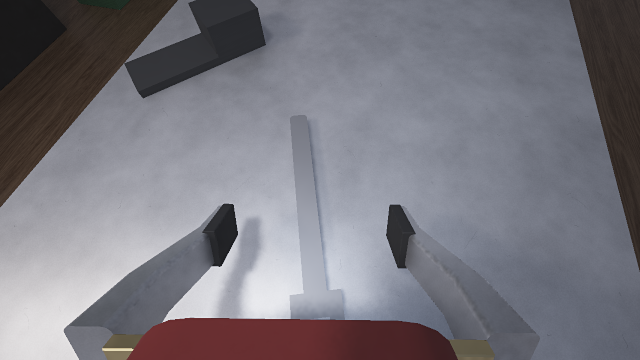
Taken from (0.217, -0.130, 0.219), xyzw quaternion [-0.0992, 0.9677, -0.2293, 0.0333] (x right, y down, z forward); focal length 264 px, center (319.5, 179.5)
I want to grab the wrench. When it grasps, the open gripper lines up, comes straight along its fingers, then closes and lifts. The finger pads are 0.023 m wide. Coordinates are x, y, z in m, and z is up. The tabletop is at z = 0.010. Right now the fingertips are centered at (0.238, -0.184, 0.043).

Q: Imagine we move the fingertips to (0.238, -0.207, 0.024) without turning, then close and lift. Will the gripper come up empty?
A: No.
